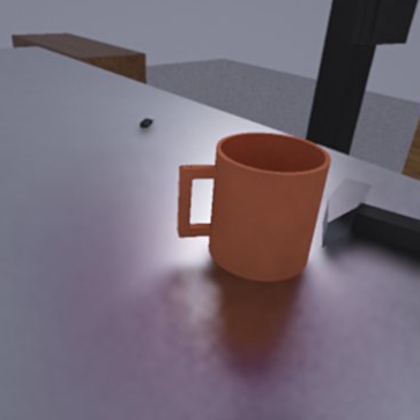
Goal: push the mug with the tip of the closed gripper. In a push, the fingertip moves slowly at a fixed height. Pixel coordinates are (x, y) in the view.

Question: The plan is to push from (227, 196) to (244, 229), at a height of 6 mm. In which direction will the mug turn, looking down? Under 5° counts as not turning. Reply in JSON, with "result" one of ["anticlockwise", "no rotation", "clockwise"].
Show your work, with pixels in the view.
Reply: In the view, it goes mostly down.
The center of mass is at (256, 211). Projected to the push's height, it's at (251, 243).
The push's line passes through the center of mass.
Pushing down, through the center of mass, slides it with almost no turn.
Answer: {"result": "no rotation"}
